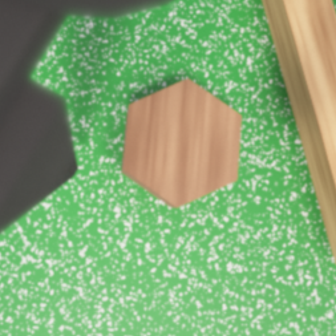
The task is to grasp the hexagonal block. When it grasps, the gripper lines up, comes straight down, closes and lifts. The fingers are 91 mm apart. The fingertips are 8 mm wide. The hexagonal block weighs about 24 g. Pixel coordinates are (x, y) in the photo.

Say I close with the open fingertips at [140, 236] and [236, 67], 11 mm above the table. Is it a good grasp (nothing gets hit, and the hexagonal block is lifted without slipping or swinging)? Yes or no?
Yes
